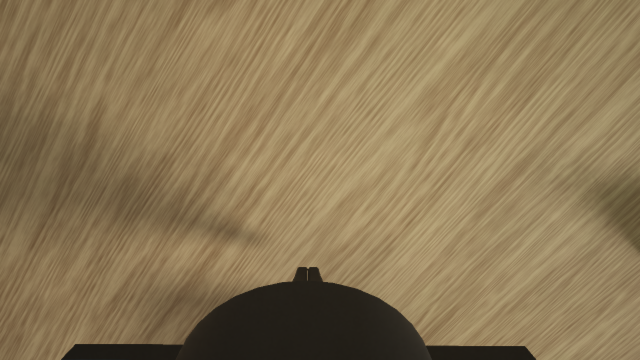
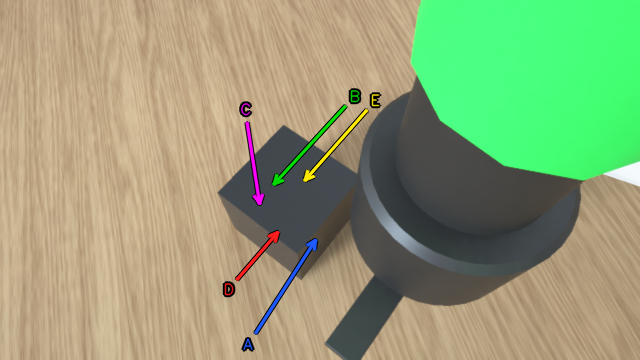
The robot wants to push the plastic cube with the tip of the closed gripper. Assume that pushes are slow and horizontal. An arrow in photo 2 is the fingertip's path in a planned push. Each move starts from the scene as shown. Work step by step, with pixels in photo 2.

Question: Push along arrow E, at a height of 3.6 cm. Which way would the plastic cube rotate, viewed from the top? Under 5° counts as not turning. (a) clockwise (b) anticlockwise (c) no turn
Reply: Center of mass: (292, 204)
Path: (366, 110) to (305, 179)
The line of the push goes through the center of mass.
That leaves almost no lever to turn it.
Answer: c

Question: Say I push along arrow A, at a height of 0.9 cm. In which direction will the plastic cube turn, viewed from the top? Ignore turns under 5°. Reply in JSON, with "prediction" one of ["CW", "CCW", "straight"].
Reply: Center of mass: (292, 204)
Path: (255, 332) to (315, 240)
Looking along the push, its line passes 1.8 cm right of the center of mass.
Pushing on the right turns it counterclockwise.
Answer: {"prediction": "CCW"}

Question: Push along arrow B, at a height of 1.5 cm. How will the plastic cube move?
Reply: Center of mass: (292, 204)
Path: (345, 106) to (274, 183)
Looking along the push, its line passes 1.9 cm right of the center of mass.
Pushing on the right turns it counterclockwise.
Answer: It slides, and turns counterclockwise by about 25° (seen from above).

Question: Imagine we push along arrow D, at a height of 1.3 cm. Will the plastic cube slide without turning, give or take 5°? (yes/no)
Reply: Center of mass: (292, 204)
Path: (237, 279) to (277, 232)
The line of the push goes through the center of mass.
That leaves almost no lever to turn it.
Answer: yes
